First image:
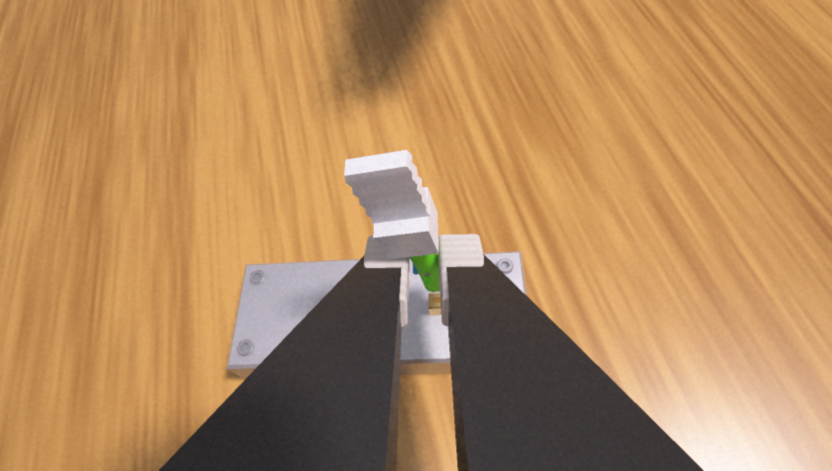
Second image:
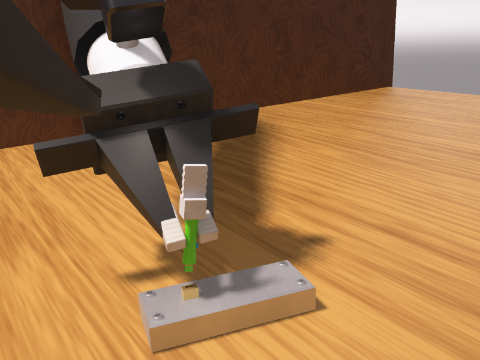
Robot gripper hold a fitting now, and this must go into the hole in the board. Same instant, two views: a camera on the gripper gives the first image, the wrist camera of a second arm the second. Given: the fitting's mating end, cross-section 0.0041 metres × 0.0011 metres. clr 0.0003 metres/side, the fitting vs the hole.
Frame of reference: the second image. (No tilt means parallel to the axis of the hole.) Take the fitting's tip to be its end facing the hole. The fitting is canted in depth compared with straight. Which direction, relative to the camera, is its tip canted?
Toward the camera
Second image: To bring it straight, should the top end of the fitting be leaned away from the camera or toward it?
Lean it 2 degrees toward the camera.
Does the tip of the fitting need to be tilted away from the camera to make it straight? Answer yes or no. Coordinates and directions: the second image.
yes
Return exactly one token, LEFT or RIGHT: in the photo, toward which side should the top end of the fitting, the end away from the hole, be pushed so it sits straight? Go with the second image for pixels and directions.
LEFT
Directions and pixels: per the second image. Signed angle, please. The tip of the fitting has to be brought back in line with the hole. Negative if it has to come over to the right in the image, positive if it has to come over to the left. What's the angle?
-8°
